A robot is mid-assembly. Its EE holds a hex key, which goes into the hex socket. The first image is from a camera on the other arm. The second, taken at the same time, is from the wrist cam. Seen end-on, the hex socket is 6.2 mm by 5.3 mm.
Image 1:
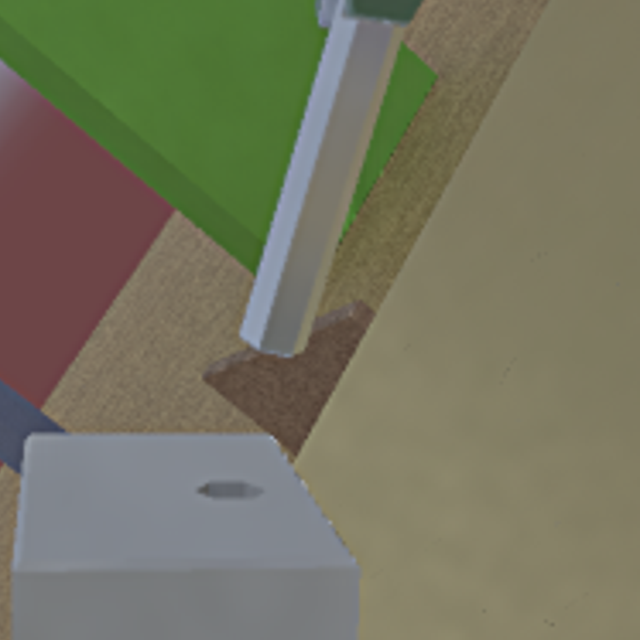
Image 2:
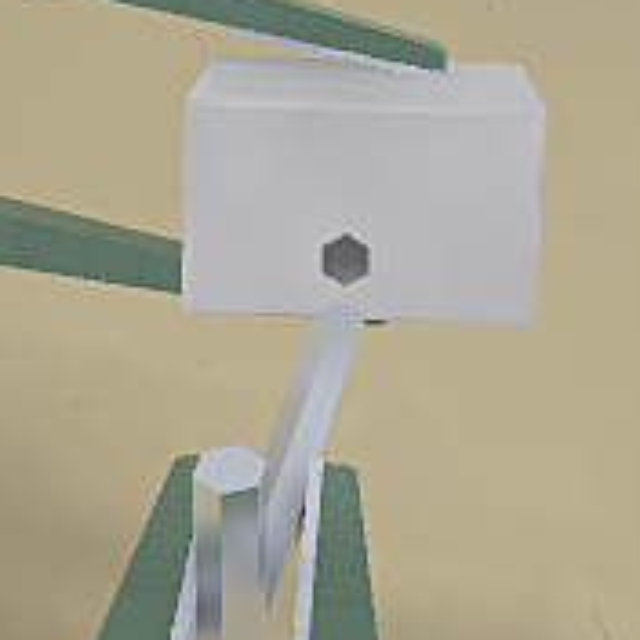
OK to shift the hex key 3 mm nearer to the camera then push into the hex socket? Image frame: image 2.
Not yet. Tilt the hex key's tail end 8 deg to the right and 14 deg nearer to the camera, pivoting on its leading end. Then make that move, and guide it straight in.
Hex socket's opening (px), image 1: (230, 490)
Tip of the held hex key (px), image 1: (270, 346)
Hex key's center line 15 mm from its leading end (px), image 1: (323, 174)
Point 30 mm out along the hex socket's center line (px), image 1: (238, 133)
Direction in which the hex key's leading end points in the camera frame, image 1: [-0.26, 0.93, 0.26]
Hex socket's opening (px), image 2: (345, 260)
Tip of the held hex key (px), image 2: (341, 323)
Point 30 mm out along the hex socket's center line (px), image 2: (337, 354)
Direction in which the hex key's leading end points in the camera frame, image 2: [0.21, -0.38, 0.90]
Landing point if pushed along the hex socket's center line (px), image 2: (344, 286)
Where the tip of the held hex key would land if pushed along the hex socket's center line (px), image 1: (267, 490)
